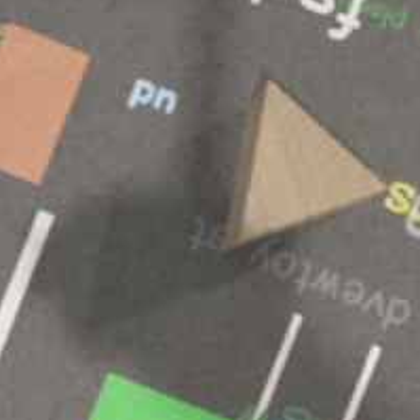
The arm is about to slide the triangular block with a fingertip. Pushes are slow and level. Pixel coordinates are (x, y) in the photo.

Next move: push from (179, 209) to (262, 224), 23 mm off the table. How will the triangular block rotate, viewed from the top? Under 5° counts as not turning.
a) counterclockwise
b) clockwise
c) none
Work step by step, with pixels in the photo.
In the photo, it goes mostly right.
The center of mass is at (286, 178). Projected to the push's height, it's at (293, 173).
The push's line passes below the center of mass.
Pushing right, below the center of mass, turns it counterclockwise.
Answer: a
